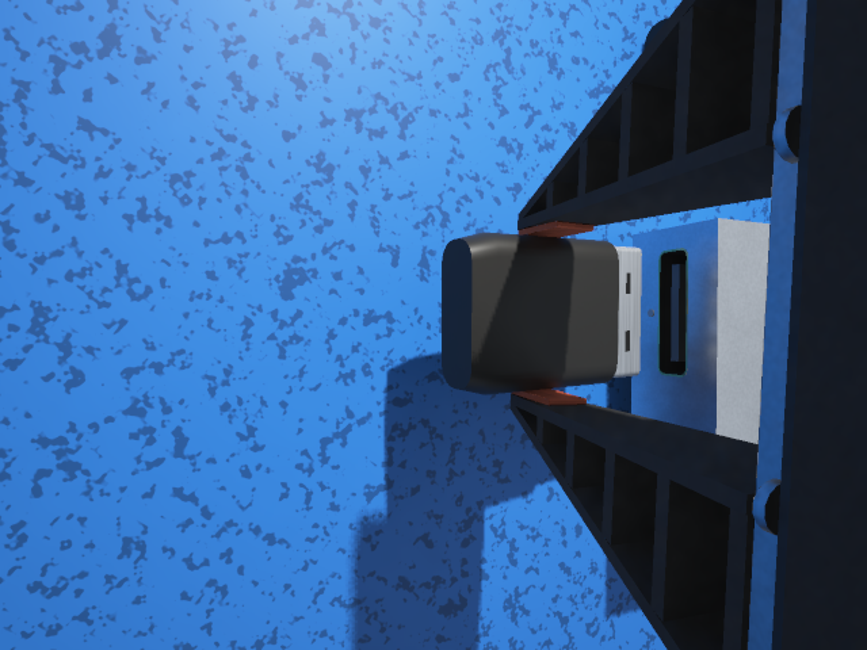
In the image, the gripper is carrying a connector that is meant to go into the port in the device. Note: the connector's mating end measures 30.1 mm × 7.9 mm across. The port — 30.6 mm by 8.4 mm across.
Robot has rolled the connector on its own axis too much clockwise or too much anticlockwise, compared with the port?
clockwise
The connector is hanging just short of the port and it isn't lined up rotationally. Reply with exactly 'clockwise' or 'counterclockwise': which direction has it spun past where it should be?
clockwise
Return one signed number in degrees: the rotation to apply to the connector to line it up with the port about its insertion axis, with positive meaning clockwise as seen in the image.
-2
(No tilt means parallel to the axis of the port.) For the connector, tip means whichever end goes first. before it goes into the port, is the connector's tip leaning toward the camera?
no
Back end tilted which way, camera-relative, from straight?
Toward the camera.
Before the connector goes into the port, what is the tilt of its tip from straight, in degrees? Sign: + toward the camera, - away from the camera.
-6°
